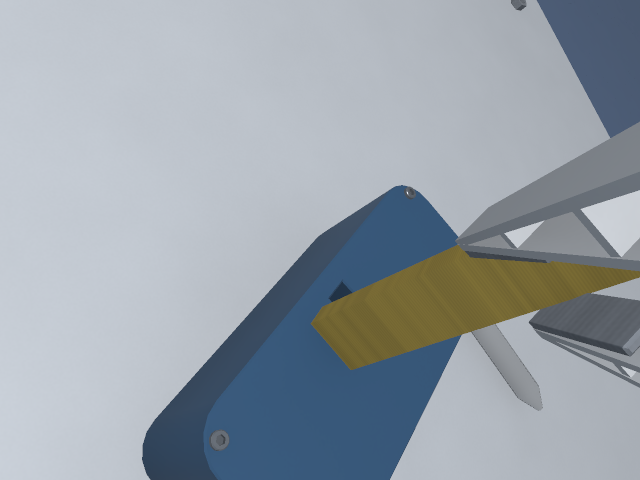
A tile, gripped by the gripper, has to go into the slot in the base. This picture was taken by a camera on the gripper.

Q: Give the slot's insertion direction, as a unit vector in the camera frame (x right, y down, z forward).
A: [-0.55, 0.35, 0.75]
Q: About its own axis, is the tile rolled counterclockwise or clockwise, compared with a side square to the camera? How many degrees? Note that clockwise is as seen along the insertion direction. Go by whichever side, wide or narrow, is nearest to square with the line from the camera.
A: 27.4 deg counterclockwise
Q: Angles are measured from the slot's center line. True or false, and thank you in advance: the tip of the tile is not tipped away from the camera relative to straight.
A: True
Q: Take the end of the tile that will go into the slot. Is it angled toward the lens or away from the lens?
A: Toward the lens
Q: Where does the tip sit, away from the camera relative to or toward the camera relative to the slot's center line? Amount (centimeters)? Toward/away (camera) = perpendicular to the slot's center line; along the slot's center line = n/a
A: 1.19 cm toward
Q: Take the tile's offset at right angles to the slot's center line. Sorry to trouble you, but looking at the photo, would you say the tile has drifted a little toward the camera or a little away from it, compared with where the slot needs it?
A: toward
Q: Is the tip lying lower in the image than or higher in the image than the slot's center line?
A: lower
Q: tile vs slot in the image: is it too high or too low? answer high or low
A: low
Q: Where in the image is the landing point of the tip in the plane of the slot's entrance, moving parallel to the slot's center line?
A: x=329, y=340
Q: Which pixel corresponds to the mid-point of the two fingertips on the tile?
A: x=515, y=273
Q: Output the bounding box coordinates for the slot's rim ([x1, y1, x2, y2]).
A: [330, 281, 382, 342]
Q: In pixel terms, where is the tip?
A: x=336, y=338
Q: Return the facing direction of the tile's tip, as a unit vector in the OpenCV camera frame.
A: [-0.65, 0.38, 0.66]
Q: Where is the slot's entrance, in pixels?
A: x=356, y=311
